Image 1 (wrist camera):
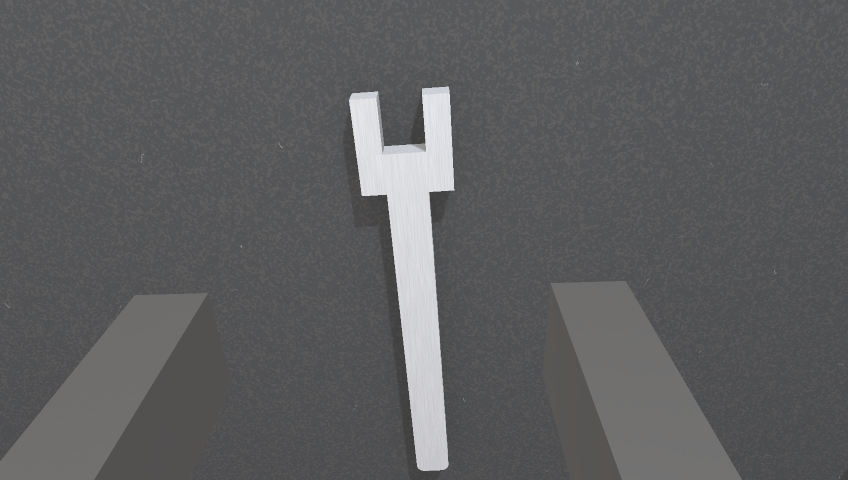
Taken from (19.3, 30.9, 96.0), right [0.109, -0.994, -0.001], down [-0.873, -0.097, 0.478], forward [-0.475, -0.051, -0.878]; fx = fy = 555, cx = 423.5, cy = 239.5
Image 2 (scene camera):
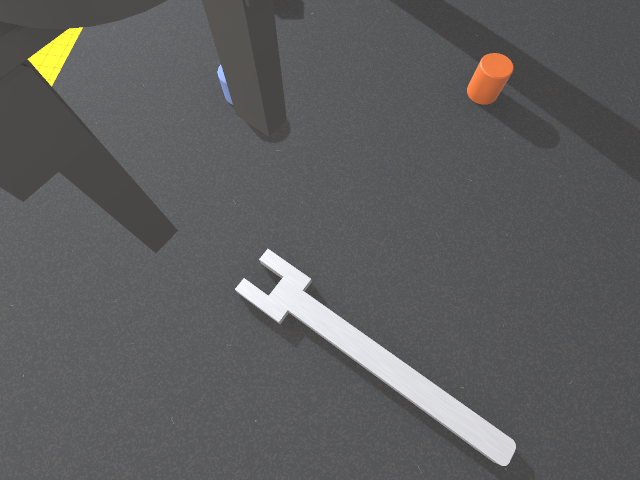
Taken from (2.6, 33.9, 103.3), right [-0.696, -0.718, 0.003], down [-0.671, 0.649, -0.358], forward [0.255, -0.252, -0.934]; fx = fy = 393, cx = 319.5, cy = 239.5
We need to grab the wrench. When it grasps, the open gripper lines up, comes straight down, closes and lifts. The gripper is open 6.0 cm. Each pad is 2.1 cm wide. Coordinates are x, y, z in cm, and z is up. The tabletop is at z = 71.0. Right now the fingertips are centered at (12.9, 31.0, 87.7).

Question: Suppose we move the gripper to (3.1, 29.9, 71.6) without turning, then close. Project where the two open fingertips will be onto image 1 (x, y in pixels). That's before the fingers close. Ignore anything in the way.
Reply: (354, 290) and (468, 287)

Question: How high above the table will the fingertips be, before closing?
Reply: 0.6 cm

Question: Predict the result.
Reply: It's held firmly, and lifts cleanly.

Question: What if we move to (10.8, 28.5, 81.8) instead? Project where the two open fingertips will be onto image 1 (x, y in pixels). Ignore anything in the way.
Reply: (375, 273) and (576, 267)

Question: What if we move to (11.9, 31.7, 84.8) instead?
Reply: (232, 290) and (482, 283)

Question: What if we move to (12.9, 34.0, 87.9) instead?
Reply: (49, 328) and (380, 318)

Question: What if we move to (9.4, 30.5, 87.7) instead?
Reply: (252, 464) and (531, 457)
